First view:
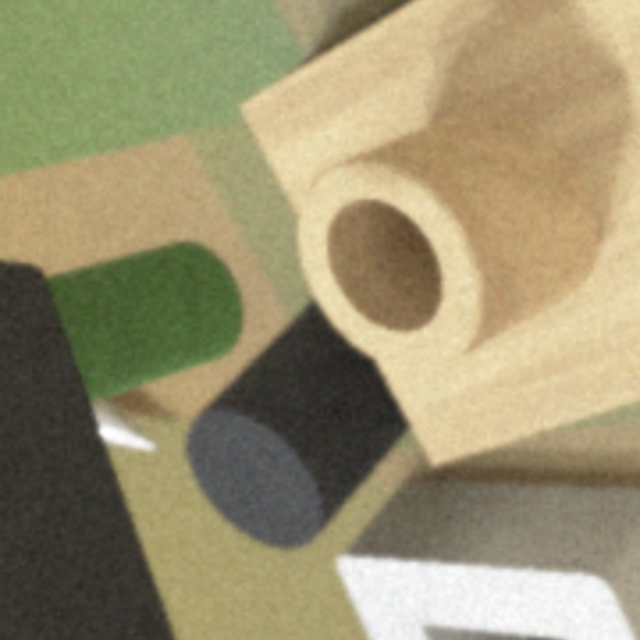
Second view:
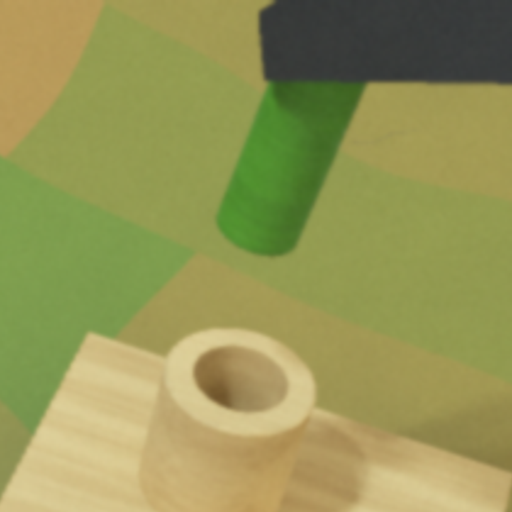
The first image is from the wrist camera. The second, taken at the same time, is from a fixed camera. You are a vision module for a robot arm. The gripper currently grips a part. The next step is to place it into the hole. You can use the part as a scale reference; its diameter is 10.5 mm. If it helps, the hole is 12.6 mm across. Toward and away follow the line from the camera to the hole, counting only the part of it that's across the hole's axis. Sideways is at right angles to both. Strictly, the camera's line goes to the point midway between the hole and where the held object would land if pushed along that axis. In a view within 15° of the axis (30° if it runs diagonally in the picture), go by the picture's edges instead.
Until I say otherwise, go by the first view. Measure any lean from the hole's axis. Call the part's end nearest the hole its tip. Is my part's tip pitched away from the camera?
Yes.
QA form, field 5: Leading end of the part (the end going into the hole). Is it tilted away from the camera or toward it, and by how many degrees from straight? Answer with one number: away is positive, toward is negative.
5°
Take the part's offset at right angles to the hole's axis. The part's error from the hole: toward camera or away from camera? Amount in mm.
Away from camera, 3.7 mm.
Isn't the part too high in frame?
Yes
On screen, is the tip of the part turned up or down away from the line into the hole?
down
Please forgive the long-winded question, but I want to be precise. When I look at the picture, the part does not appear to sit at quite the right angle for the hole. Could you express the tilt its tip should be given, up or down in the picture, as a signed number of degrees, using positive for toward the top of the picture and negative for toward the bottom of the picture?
+5°
